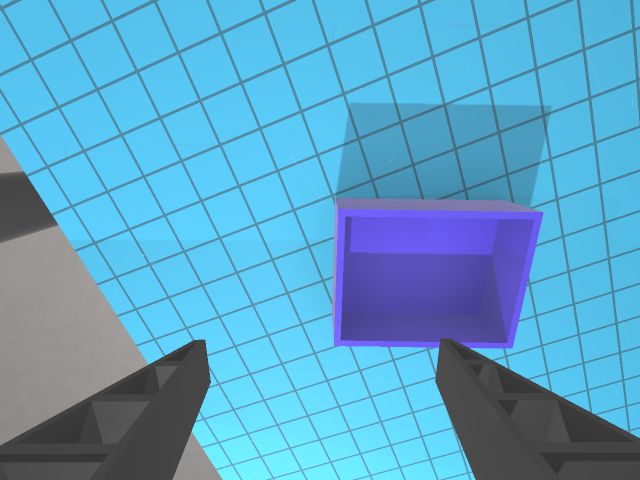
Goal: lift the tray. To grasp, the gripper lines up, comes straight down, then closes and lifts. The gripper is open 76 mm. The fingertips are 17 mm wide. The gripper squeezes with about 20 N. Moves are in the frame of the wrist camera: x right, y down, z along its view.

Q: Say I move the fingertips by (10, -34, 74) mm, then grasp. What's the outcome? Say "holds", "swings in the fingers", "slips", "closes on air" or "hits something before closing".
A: holds

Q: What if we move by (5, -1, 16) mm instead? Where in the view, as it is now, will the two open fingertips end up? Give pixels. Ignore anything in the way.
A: (236, 341) and (435, 341)

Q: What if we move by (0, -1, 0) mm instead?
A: (208, 358) and (437, 357)

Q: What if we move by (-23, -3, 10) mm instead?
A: (154, 342) and (363, 341)

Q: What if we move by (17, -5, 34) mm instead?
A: (274, 319) and (447, 318)

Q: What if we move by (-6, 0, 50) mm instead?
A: (231, 321) and (385, 320)

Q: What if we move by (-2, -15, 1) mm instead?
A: (203, 316) and (430, 315)

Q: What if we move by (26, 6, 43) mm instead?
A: (297, 338) and (458, 338)

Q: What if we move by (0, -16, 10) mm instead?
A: (218, 307) and (427, 306)
